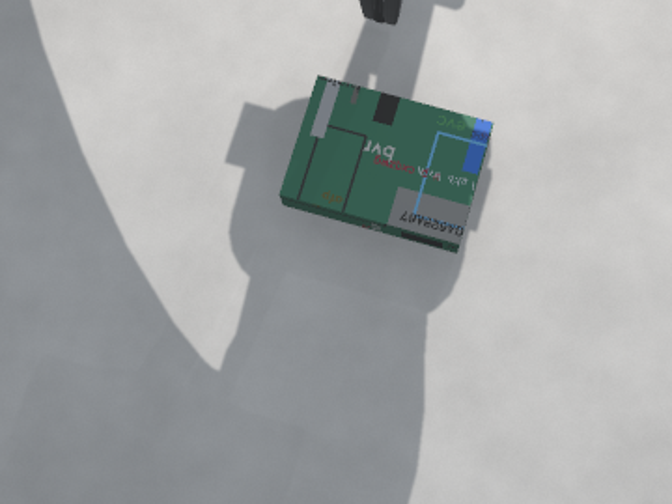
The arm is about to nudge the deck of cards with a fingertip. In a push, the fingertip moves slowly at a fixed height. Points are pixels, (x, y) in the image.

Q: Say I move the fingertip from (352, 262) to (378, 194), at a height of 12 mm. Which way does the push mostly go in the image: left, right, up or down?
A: up

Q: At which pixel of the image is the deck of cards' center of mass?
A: (387, 164)

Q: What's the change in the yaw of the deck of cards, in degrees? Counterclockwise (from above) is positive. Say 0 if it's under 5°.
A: 0
